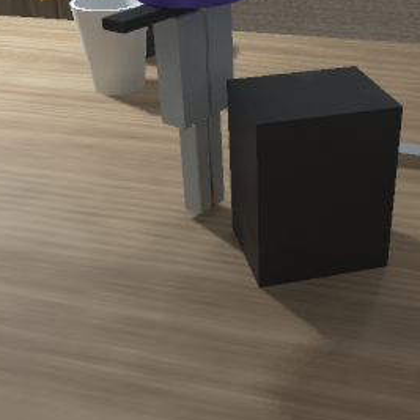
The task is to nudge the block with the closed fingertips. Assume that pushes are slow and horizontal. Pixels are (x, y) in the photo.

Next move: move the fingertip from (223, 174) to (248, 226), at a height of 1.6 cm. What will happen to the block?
It slides, and turns counterclockwise by about 30° (seen from above).
